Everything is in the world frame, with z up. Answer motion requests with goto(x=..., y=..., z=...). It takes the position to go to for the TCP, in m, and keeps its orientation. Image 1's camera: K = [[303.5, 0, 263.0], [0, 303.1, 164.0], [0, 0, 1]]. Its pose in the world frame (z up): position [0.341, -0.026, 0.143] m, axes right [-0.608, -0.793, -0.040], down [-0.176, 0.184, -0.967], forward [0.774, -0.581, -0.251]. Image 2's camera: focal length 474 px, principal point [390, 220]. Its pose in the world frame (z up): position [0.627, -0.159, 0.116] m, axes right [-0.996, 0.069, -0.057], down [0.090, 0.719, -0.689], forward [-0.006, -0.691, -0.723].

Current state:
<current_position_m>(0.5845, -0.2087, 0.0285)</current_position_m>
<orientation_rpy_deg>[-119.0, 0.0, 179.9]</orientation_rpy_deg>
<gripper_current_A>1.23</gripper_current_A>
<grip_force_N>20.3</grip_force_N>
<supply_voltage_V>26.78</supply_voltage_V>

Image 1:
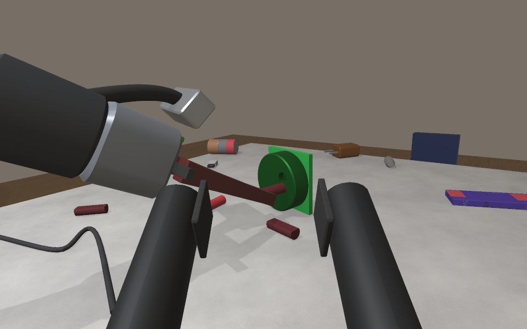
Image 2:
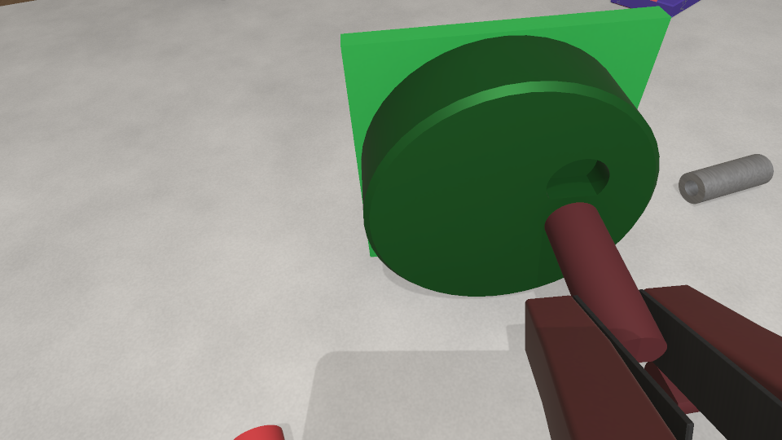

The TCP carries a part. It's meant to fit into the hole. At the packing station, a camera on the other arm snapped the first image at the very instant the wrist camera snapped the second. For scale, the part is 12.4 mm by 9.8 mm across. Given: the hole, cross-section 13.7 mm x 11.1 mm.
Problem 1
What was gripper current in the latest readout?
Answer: 1.23 A

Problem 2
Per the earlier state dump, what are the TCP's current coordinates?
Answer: (0.5845, -0.2087, 0.0285)
